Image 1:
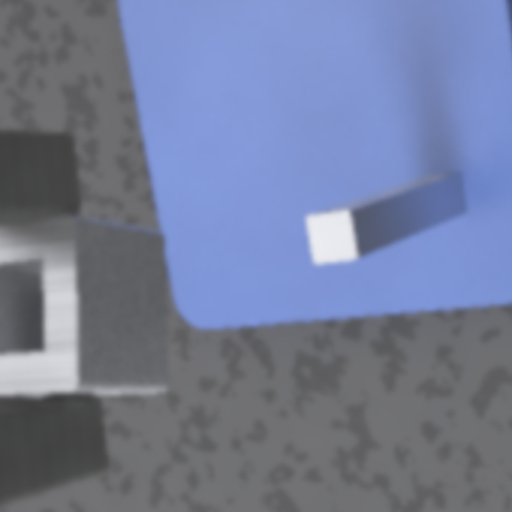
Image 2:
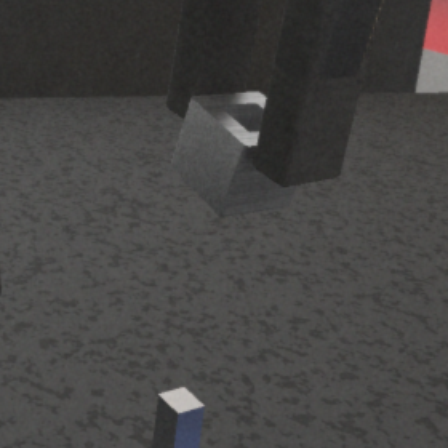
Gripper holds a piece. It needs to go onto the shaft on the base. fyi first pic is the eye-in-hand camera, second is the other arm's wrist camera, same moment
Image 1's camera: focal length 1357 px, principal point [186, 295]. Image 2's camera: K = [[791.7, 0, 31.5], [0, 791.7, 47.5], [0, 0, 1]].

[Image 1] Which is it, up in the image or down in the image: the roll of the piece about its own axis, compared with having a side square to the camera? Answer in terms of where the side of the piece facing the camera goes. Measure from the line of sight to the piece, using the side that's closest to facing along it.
up
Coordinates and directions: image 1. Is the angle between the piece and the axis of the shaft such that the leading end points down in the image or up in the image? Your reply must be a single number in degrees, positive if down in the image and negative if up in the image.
15
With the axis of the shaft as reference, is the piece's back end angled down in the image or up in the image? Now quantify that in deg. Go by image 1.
up, 15°
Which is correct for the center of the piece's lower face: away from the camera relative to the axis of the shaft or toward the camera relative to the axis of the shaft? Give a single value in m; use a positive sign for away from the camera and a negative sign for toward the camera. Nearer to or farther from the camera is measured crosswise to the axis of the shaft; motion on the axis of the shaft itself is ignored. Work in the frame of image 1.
0.0053
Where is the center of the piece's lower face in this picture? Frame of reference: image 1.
[104, 316]
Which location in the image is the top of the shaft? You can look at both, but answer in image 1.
[331, 237]
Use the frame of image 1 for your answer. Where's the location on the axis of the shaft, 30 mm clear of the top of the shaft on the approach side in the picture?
[215, 281]
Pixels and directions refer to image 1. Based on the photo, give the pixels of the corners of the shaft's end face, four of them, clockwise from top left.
[306, 216], [349, 210], [357, 258], [314, 263]
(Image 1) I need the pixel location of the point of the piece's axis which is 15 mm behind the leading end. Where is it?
[13, 308]
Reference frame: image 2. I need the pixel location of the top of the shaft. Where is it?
[181, 399]
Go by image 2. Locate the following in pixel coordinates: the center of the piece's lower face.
[228, 185]
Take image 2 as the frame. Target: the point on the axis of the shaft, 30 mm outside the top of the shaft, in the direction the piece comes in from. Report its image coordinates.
[199, 261]
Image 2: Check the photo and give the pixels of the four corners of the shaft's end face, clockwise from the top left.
[158, 394], [184, 387], [204, 405], [178, 413]
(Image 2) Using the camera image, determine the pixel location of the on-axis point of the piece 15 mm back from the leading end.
[251, 120]
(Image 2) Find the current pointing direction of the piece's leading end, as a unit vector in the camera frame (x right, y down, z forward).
[-0.19, 0.89, 0.42]
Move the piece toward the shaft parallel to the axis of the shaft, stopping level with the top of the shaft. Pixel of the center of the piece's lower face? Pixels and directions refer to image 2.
[200, 392]
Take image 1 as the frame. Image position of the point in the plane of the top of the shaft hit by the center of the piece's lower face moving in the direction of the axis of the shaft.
[297, 244]
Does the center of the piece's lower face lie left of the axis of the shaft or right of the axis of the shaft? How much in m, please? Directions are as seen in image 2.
right, 0.0036 m
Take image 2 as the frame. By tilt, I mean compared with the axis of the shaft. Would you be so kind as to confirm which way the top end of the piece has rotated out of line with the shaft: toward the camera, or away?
Toward
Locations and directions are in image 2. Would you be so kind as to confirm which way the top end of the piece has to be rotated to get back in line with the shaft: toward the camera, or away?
Away
